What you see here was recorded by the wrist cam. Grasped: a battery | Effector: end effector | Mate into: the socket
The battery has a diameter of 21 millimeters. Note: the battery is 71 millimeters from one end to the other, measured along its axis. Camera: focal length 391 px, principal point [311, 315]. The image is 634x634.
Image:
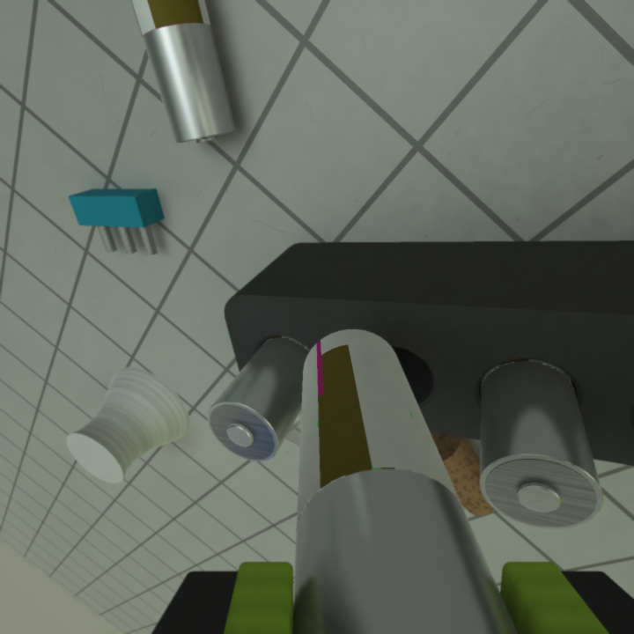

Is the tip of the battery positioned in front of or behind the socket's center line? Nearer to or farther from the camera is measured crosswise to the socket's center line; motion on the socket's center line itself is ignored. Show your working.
Leading end at [350, 372], socket at [393, 380]
Gap along the axis ≈ 23.2 mm
Pushed straight in, it lands at [375, 319]
Its miss has a component of 50.0 px toward the viewer
Scale that way ≈ 2.9 px/mm
Offset = 50.0 / 2.9 = 17.2 mm
So: In front
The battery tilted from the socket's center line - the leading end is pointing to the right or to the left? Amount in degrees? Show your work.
Leading end at [350, 372]
50 mm back along its center line: [397, 621]
If it were straight, that would be at [233, 629]
The difference has a component of 149.8 px to the right
At about 9.59 px/mm, that's 149.8 / 9.59 = 15.6 mm
Its tail end leans asin(15.6 / 50) = 18° that way, so its leading end points to the left
So: Left, 18°
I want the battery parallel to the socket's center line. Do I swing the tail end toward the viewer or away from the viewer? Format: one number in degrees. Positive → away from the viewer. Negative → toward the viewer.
14
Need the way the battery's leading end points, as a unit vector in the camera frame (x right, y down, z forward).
[0.00, -0.36, 0.93]
